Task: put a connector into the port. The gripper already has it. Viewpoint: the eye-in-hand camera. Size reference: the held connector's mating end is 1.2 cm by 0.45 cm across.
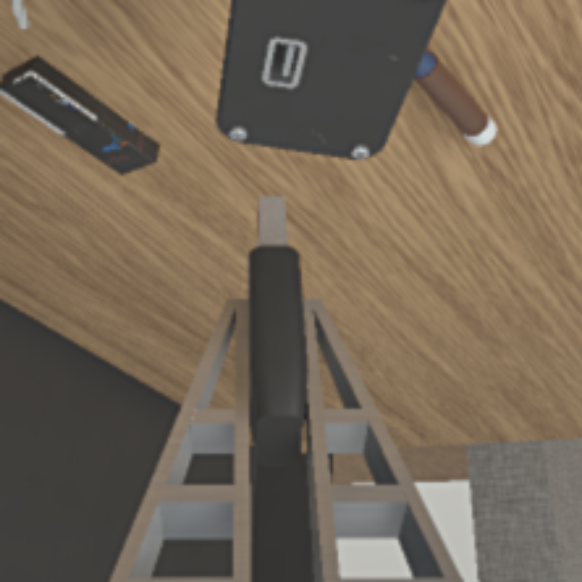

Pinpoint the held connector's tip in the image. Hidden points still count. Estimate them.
[270, 218]

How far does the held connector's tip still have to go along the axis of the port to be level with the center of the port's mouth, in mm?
35.0 mm

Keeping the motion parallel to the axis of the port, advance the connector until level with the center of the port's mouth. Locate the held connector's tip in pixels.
[284, 63]

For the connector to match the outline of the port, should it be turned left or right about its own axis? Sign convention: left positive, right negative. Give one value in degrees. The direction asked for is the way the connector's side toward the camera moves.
-6

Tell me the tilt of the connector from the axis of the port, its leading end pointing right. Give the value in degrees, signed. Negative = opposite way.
-6

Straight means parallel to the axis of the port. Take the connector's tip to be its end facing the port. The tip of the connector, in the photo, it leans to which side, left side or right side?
left

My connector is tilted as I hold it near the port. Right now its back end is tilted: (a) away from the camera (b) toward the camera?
b

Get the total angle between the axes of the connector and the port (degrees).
13
